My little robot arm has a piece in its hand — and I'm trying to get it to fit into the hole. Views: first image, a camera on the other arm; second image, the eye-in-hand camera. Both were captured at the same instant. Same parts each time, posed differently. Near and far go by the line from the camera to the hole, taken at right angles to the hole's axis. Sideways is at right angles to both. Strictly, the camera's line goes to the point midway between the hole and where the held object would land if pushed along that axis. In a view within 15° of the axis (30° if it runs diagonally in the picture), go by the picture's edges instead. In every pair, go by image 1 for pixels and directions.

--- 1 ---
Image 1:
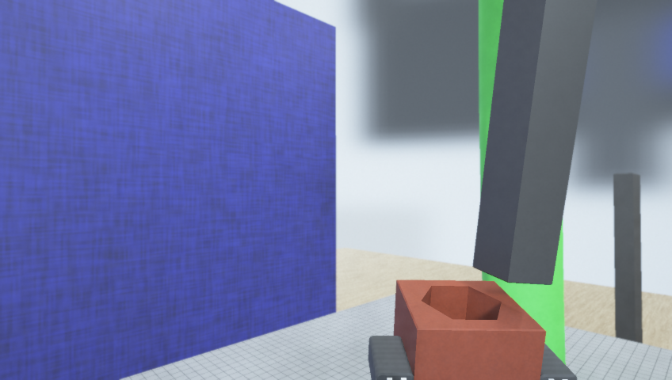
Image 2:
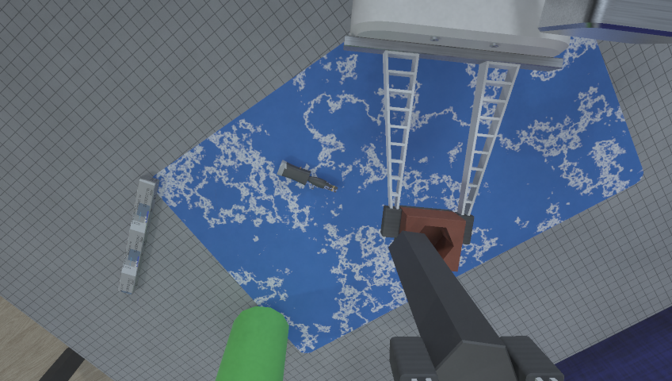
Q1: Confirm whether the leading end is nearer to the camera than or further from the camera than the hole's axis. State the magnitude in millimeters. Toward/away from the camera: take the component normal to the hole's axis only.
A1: 8 mm further
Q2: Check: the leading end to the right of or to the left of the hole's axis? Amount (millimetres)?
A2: 14 mm right
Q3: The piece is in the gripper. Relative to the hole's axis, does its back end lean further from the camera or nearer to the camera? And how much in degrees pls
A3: 1 degree further
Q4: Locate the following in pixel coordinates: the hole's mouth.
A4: (461, 301)

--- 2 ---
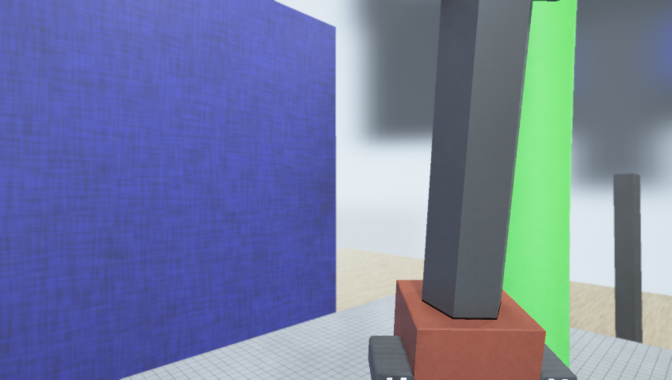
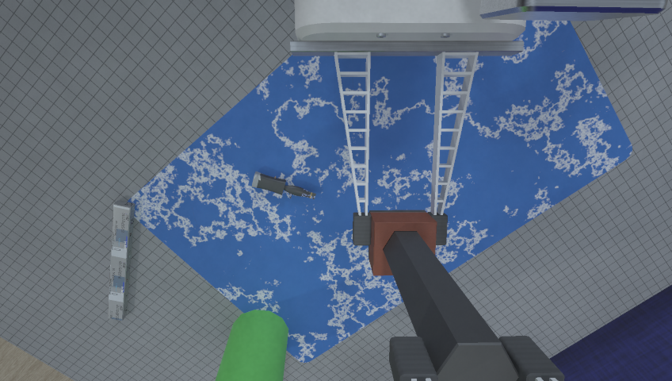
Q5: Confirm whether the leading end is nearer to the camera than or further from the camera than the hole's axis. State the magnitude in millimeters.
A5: 0 mm
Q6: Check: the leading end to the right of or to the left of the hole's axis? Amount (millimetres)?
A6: 0 mm
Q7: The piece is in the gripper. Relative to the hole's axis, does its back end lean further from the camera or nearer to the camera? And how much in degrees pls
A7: 0 degrees
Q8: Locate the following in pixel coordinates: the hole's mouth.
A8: (461, 301)
